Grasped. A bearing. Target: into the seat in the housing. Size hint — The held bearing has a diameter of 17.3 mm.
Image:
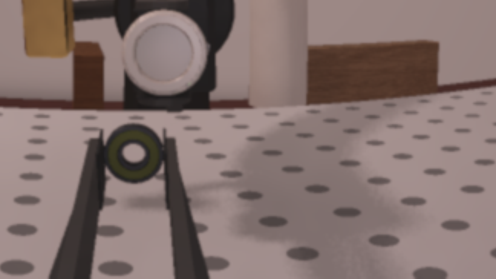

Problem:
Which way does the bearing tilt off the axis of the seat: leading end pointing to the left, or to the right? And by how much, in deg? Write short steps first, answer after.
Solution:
Leading end at (134, 151)
10 mm back along its center line: (133, 157)
If it were straight, that would be at (130, 157)
The difference has a component of 2.3 px to the right
At about 3.6 px/mm, that's 2.3 / 3.6 = 0.6 mm
Its back end leans asin(0.6 / 10) = 3° that way, so its leading end points to the left
Answer: Left, 3 deg

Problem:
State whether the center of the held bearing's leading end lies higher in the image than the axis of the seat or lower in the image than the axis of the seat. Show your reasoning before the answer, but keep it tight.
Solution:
Leading end at (134, 151), seat at (163, 53)
Gap along the axis ≈ 10.9 mm
Pushed straight in, it lands at (137, 145)
Its miss has a component of 92.4 px toward the bottom of the picture
Scale that way ≈ 3.16 px/mm
Offset = 92.4 / 3.16 = 29.2 mm
Answer: Lower

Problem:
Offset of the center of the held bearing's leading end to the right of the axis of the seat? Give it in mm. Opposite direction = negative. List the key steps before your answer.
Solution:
Leading end at (134, 151), seat at (163, 53)
Gap along the axis ≈ 10.9 mm
Pushed straight in, it lands at (137, 145)
Its miss has a component of 25.6 px to the left
Scale that way ≈ 3.23 px/mm
Offset = 25.6 / 3.23 = 7.9 mm
Answer: -7.9

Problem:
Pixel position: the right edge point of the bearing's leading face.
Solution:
(163, 151)
